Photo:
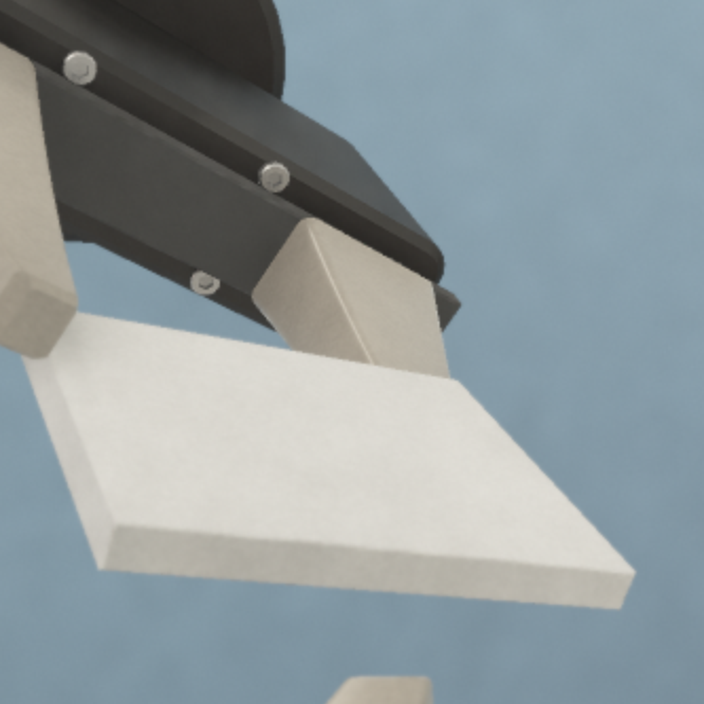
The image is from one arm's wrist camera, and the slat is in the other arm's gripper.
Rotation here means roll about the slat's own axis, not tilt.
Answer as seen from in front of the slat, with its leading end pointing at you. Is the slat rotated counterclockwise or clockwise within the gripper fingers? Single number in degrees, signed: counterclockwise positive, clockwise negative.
14.5
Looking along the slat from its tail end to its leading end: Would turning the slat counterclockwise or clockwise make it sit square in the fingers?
counterclockwise
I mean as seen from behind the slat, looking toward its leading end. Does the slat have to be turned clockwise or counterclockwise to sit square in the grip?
counterclockwise
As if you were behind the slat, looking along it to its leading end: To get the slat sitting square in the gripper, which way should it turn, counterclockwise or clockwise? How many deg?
counterclockwise, 14.5°
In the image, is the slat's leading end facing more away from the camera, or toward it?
toward
